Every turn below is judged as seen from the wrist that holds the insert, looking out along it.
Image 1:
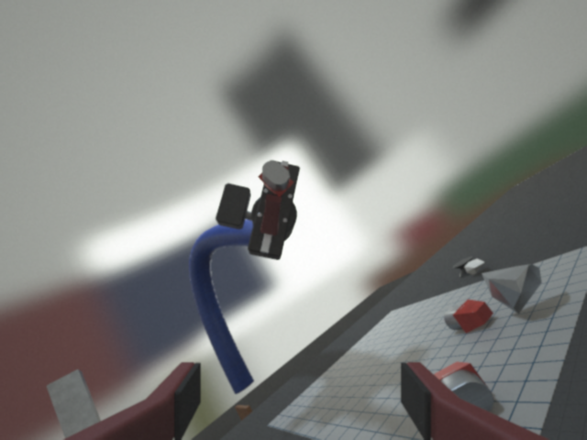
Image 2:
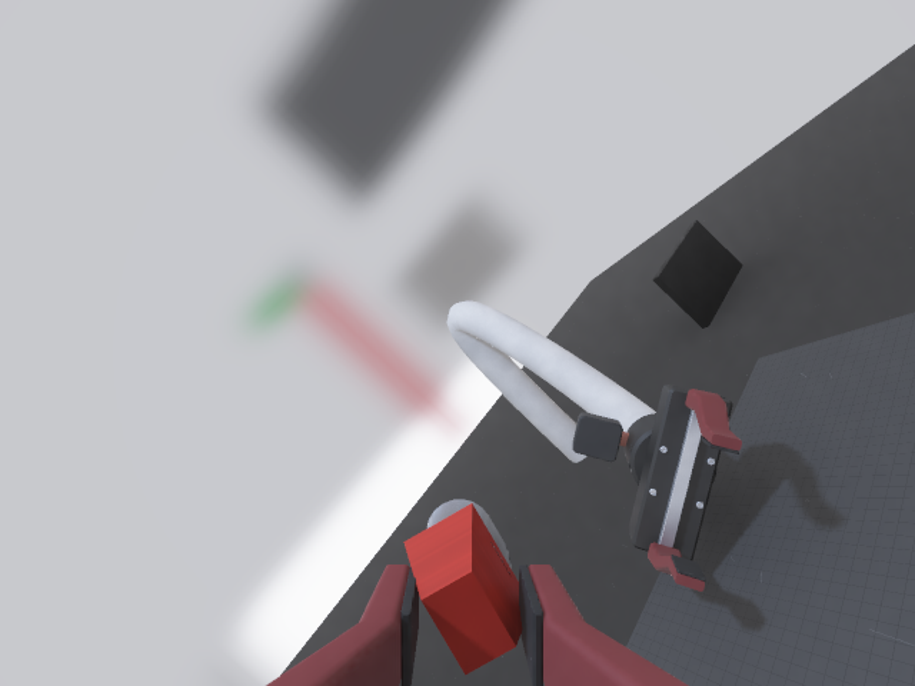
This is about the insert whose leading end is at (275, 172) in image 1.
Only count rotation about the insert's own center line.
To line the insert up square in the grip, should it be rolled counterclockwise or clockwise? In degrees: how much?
clockwise, 30 degrees

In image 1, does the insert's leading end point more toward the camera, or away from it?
toward
